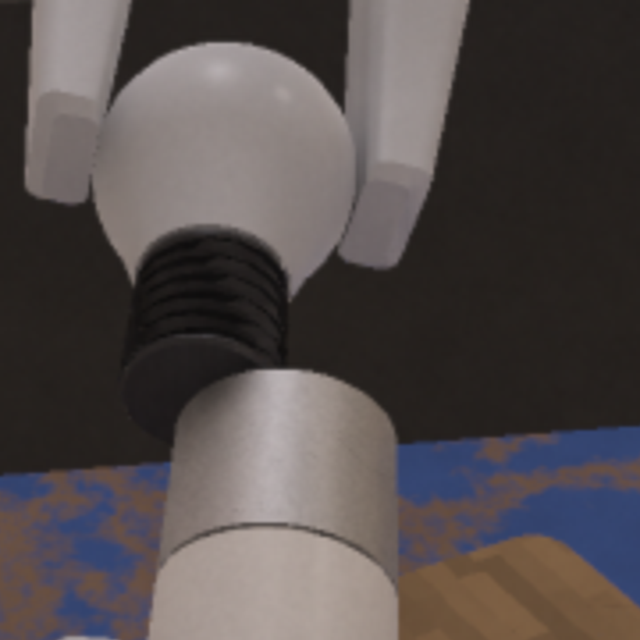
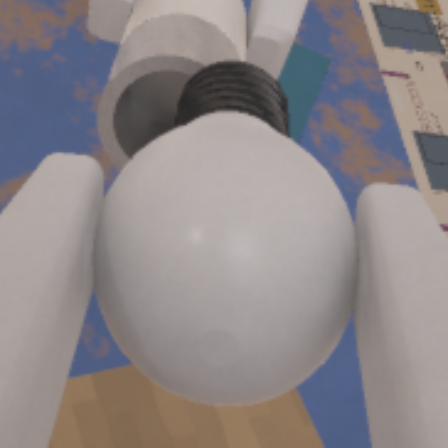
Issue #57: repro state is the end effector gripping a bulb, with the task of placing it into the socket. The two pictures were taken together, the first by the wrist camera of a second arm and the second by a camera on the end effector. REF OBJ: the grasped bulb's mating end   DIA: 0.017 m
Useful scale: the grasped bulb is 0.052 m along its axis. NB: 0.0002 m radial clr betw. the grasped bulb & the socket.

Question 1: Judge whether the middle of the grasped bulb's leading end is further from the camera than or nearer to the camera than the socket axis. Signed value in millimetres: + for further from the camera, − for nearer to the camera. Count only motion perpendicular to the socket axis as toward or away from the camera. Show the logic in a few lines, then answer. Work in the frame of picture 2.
Picture 2: leading end at (232, 108), socket at (169, 123)
Picture 1: leading end at (200, 398), socket at (285, 443)
Let g be the gap along the axis, d the offset away from picture 2's camera, and s the offset to the right in picture 2
s ≈ 9.3 mm
In picture 2 it looks -4.1 mm out along the axis: 0.45 g + 0.89 d - 0.06 s = -4.1
In picture 1 it looks 3.8 mm out along the axis: 0.77 g - 0.63 d + 0.08 s = 3.8
Solving: g = 0.5 mm, d = -4.2 mm
Answer: -4.2
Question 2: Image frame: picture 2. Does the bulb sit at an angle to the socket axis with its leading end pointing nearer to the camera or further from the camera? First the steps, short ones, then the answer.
Leading end at (232, 108)
50 mm back along its center line: (219, 336)
If it were straight, that would be at (219, 318)
The difference has a component of 18.7 px further from the camera
At about 8.47 px/mm, that's 18.7 / 8.47 = 2.2 mm
Its rear end leans asin(2.2 / 50) = 3° that way, so its leading end points nearer to the camera
Answer: Nearer
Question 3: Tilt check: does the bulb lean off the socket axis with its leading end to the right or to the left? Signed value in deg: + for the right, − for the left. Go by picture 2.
0
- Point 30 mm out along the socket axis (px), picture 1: (297, 242)
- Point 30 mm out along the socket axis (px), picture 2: (147, 231)
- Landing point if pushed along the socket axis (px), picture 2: (232, 107)
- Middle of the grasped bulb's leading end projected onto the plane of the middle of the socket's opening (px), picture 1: (199, 402)
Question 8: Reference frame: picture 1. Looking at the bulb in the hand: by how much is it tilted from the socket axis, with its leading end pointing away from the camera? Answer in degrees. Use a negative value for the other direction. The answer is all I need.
-2
